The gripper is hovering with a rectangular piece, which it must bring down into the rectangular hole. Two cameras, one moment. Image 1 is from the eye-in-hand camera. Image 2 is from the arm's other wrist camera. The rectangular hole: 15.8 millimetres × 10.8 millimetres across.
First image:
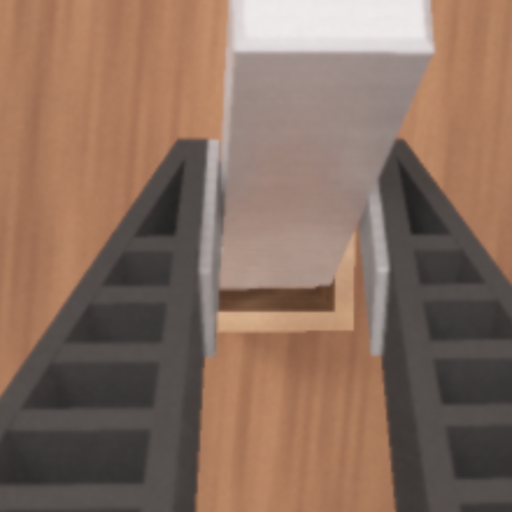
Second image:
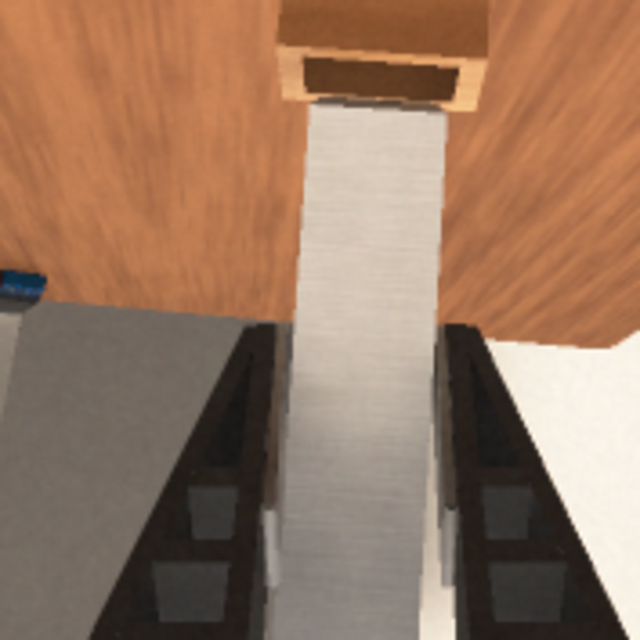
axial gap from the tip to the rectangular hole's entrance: 1.4 mm
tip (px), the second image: (379, 100)
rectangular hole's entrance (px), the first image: (273, 270)
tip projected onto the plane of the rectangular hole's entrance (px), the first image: (273, 253)
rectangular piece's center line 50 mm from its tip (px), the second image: (348, 611)

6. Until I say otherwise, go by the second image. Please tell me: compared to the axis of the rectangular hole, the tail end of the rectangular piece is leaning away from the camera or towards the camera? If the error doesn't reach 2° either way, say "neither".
away
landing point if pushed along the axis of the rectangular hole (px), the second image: (380, 87)
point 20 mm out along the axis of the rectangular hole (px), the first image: (285, 289)
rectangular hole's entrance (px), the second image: (380, 80)

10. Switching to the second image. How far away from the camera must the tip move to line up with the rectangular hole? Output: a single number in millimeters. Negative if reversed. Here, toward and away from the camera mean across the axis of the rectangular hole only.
-2.2
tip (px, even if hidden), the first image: (273, 254)

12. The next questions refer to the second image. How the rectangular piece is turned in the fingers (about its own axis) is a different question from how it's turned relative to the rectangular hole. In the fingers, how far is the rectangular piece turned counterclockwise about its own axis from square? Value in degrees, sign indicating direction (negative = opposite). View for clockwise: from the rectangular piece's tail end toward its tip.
+2
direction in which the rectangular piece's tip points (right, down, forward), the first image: [-0.10, 0.28, 0.95]
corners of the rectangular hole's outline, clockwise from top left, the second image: (302, 56), (460, 67), (453, 103), (305, 92)
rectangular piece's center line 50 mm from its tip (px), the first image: (308, 98)

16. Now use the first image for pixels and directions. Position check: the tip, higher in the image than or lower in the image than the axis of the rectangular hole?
higher

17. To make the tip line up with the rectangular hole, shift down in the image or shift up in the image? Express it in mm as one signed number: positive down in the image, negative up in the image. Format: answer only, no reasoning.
+2.2
